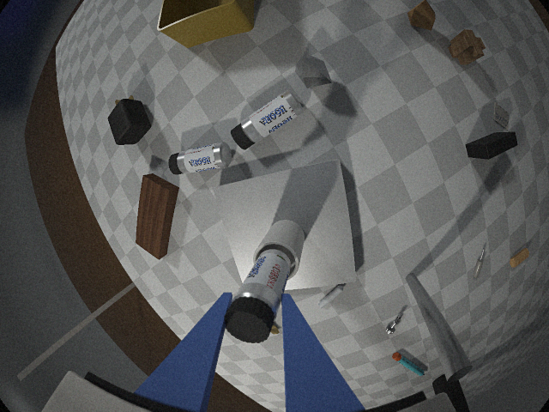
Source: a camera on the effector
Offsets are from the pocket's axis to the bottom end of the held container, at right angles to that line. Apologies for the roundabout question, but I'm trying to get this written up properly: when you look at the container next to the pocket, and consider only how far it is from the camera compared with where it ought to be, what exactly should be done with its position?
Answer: Move it farther from the camera
